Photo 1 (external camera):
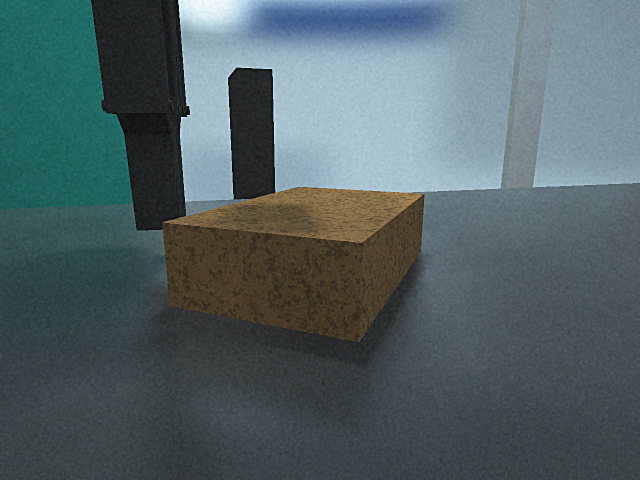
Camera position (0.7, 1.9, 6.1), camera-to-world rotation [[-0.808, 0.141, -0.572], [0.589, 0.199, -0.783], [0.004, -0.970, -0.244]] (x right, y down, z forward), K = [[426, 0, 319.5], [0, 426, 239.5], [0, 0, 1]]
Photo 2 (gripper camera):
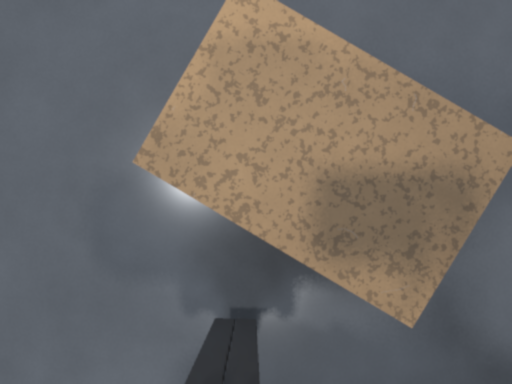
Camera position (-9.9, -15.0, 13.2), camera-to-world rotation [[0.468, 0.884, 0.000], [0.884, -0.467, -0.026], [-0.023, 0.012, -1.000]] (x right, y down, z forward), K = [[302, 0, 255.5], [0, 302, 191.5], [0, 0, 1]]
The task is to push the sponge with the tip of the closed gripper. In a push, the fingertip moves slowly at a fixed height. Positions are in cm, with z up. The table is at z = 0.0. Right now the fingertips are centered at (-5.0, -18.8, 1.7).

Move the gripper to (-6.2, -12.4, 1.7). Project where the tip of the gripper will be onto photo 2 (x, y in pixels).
(367, 241)

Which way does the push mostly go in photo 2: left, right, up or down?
right

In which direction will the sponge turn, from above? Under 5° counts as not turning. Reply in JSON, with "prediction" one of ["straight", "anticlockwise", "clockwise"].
{"prediction": "anticlockwise"}

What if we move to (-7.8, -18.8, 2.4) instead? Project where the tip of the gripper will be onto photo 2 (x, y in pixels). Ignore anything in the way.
(197, 288)

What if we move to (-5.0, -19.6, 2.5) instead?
(212, 366)
